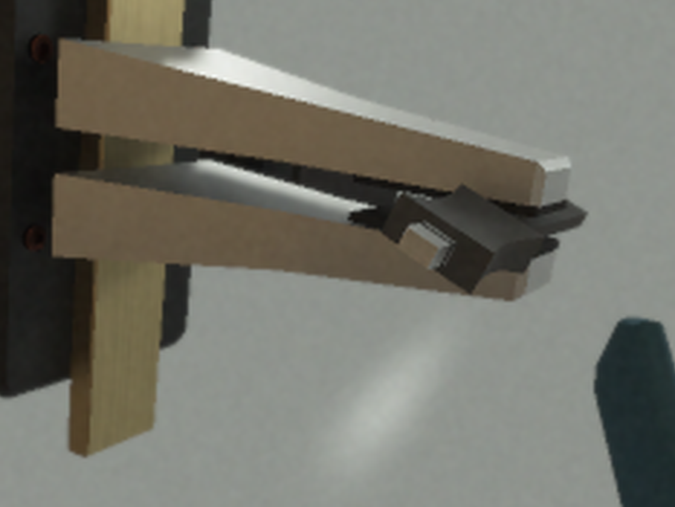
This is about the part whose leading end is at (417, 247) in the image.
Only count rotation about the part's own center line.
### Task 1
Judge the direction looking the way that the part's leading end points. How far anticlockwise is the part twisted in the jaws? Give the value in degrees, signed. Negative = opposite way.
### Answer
21
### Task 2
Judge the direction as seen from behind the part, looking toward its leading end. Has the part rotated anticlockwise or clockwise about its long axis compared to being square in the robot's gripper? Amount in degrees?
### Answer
21° anticlockwise
